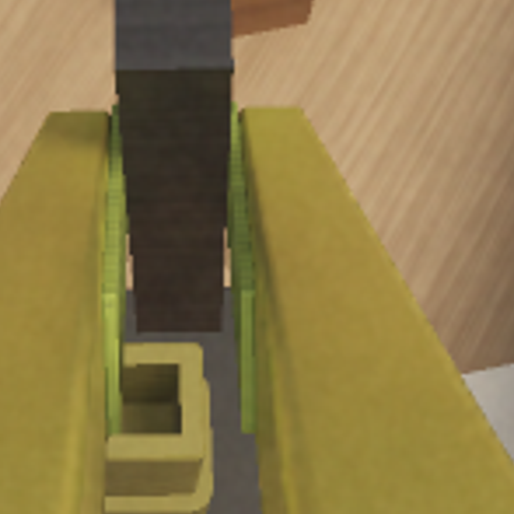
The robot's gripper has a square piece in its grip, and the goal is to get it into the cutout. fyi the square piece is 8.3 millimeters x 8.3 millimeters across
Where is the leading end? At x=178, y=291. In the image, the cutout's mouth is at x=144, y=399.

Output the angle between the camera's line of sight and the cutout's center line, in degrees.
17°
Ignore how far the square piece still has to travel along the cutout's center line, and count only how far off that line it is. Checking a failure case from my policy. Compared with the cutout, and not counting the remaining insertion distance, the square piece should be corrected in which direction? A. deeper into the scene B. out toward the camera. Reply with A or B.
A
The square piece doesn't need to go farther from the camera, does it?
Yes, it does.
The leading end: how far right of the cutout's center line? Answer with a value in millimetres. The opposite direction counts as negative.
2.0
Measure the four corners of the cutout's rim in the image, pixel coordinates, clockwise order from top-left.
x=108, y=364, x=179, y=363, x=181, y=435, x=109, y=436
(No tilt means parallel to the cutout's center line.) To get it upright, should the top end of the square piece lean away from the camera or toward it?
away
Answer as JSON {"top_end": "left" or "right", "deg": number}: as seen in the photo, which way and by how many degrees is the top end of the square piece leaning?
{"top_end": "left", "deg": 3}
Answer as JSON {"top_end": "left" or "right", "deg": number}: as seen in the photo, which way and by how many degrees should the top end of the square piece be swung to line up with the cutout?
{"top_end": "right", "deg": 3}
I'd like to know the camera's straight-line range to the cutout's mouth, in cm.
23.1 cm
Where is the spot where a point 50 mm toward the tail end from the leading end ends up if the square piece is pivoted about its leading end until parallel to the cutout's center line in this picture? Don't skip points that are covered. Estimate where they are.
x=212, y=67
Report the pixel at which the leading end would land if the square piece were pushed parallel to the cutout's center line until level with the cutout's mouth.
x=160, y=411
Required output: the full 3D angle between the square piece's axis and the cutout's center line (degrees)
4°
